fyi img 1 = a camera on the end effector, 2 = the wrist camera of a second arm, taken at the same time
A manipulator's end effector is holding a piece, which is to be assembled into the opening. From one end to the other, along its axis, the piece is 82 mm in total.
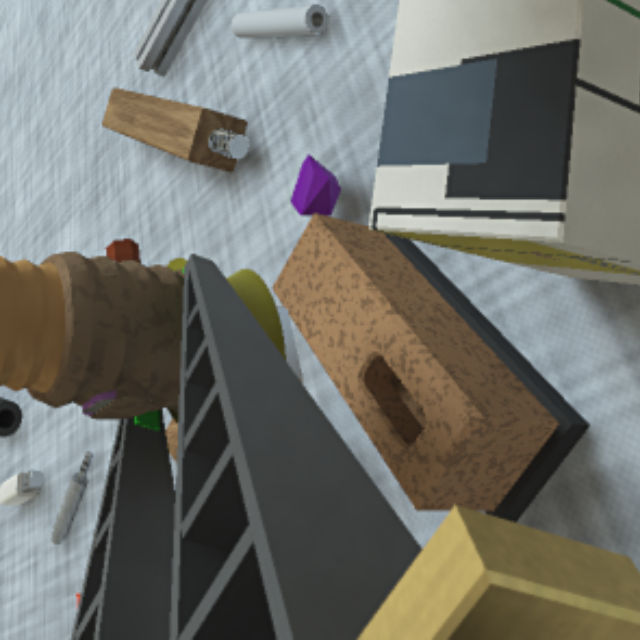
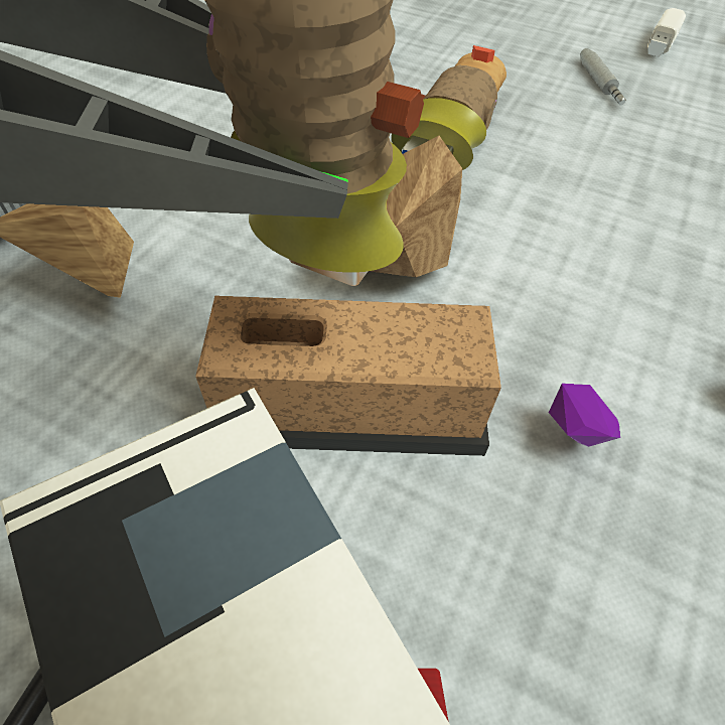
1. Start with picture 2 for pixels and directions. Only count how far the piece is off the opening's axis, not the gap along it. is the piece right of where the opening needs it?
yes
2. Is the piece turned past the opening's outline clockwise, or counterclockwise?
clockwise
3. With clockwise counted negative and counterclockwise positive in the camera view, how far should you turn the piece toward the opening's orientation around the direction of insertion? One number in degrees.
+27°
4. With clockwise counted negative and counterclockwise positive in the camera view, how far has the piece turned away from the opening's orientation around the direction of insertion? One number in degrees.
-27°
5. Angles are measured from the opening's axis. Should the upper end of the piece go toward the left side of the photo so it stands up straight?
No
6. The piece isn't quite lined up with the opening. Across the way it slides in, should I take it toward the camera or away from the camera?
away
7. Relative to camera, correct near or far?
Far
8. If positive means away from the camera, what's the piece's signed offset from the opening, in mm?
-2.2 mm
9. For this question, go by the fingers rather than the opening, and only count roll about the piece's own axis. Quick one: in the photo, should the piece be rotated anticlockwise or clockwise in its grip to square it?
It should be rotated anticlockwise in its grip.
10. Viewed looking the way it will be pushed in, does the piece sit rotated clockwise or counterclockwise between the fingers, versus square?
clockwise
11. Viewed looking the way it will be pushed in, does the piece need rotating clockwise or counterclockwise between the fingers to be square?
counterclockwise
